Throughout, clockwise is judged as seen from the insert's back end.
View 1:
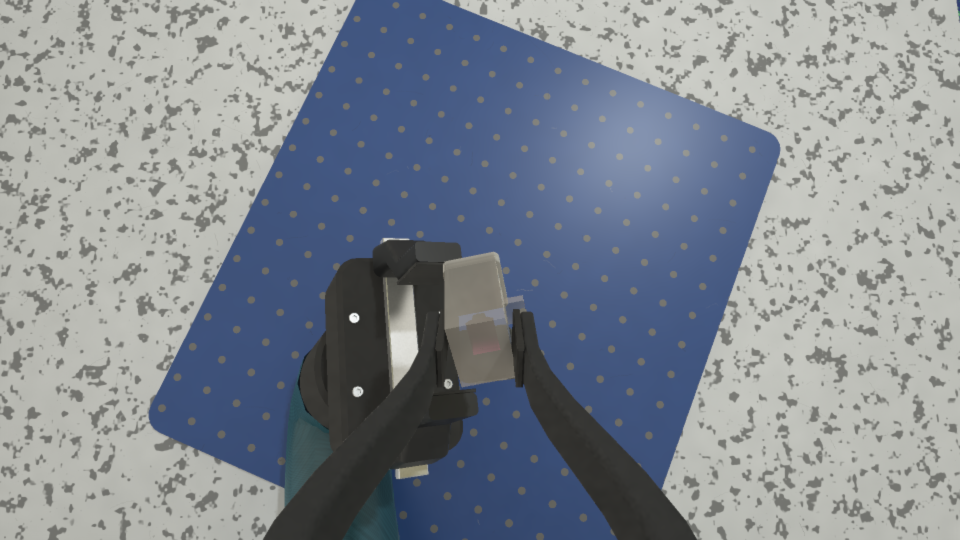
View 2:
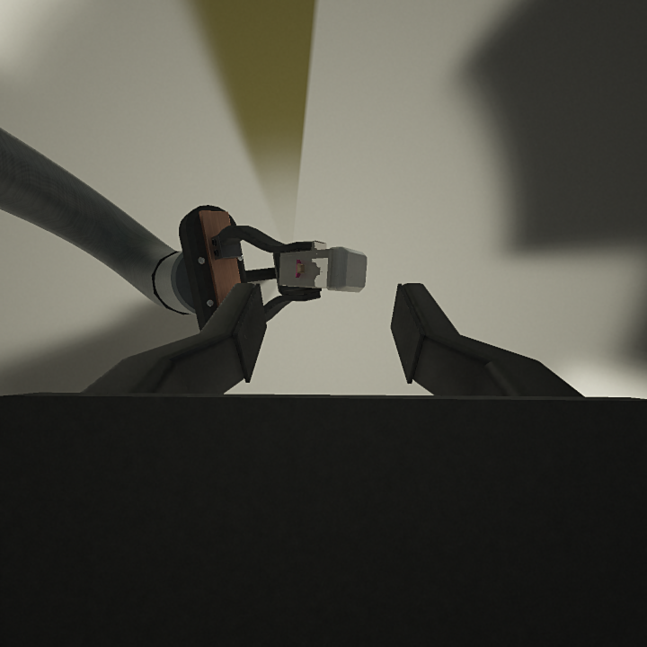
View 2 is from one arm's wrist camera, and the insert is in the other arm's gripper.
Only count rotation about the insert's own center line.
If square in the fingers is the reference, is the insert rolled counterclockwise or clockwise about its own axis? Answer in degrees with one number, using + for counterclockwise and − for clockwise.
11
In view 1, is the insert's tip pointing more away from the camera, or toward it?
Away
